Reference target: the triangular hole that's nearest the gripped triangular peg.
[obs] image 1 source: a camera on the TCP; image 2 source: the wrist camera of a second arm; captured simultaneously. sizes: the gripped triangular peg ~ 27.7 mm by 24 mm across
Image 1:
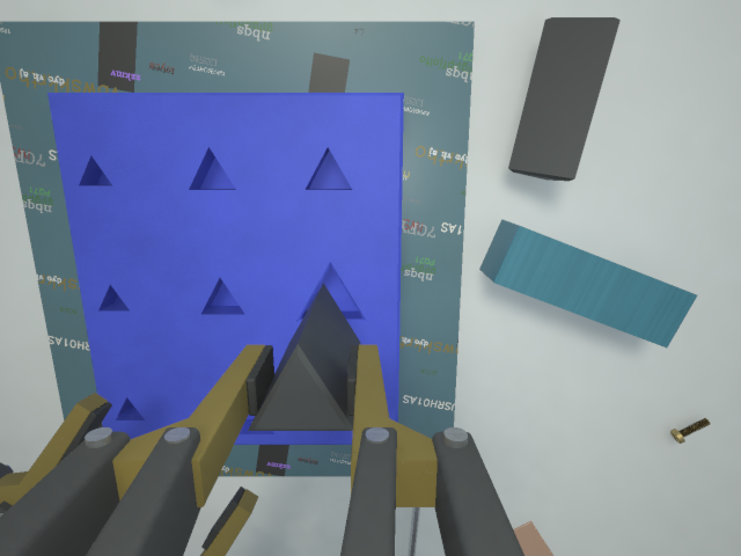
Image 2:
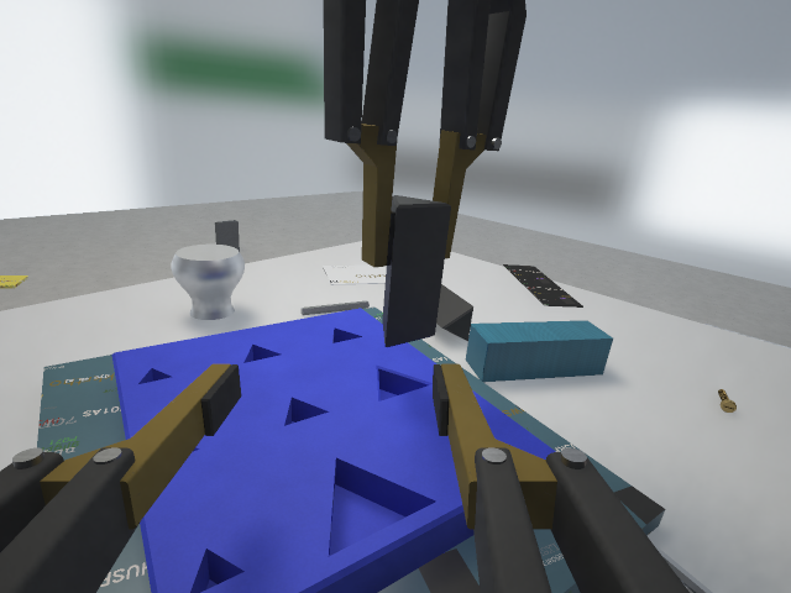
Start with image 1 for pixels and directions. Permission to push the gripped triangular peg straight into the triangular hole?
Yes. It's lined up and straight, so guide it straight in.
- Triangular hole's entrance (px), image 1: [331, 302]
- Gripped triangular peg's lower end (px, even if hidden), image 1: [324, 321]
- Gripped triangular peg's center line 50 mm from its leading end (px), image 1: [306, 382]
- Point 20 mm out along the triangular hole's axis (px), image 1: [326, 316]
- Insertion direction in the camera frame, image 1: [0.00, -0.24, 0.97]
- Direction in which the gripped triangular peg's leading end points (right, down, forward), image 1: [0.00, -0.24, 0.97]
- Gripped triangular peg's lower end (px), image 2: [400, 335]
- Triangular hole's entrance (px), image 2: [396, 382]
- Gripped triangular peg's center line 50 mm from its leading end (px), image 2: [410, 230]
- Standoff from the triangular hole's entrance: 25 mm
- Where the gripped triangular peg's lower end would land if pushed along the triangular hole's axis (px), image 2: [396, 382]
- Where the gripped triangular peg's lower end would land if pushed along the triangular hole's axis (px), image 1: [330, 302]
